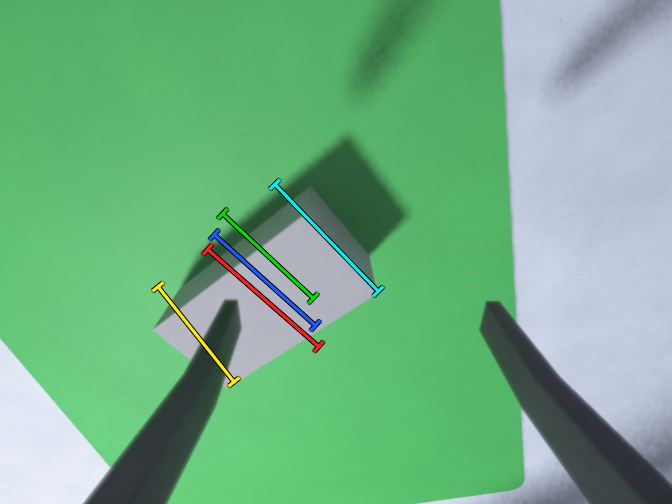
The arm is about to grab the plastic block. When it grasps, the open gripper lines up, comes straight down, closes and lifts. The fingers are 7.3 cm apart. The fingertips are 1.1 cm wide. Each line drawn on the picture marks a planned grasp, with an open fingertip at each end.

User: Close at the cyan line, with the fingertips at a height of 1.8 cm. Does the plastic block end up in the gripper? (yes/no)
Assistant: yes
